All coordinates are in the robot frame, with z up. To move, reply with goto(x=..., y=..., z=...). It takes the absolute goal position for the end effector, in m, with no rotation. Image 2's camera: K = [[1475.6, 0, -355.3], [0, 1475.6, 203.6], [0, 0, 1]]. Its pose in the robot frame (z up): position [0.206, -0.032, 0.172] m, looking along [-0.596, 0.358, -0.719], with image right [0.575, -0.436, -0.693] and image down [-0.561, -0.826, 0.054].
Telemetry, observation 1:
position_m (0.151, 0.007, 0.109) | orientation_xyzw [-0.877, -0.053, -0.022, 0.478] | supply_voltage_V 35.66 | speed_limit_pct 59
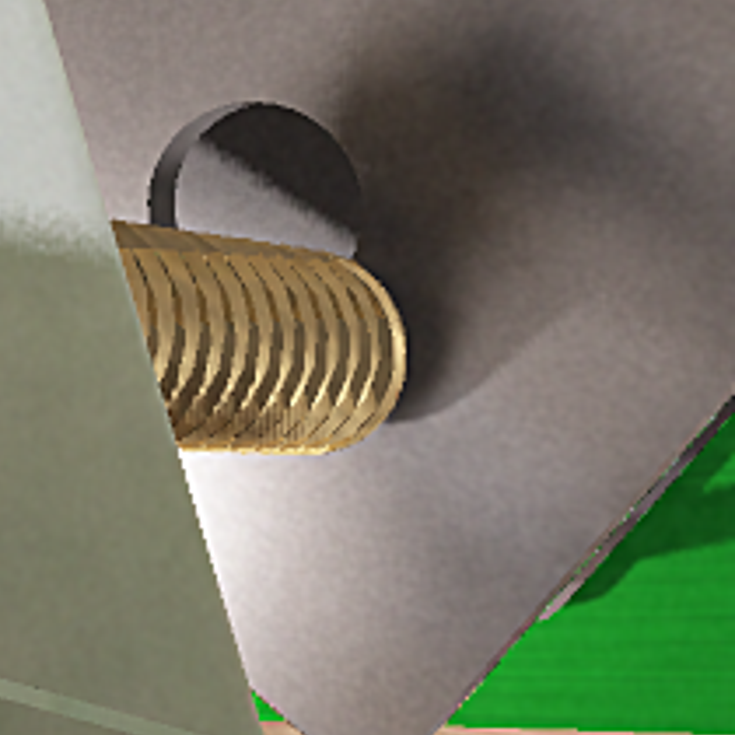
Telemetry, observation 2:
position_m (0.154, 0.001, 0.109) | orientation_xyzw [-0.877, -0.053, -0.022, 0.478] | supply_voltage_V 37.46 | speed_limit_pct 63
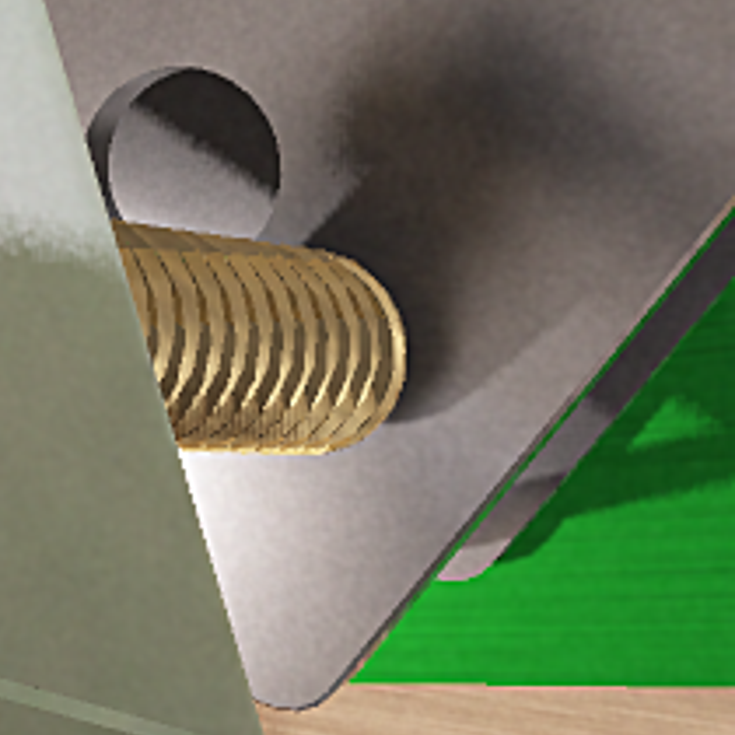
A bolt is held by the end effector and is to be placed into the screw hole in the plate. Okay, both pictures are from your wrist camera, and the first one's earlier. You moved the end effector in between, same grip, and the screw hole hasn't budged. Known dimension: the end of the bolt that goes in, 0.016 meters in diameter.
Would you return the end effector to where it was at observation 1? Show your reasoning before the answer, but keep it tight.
Now at (0.154, 0.001, 0.109)
Move by (-0.003, 0.006, 0.000)
x: 0.154 - 0.003 = 0.151
y: 0.001 + 0.006 = 0.007
z: 0.109 + 0.000 = 0.109
So: goto(x=0.151, y=0.007, z=0.109)

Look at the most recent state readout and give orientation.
[-0.877, -0.053, -0.022, 0.478]
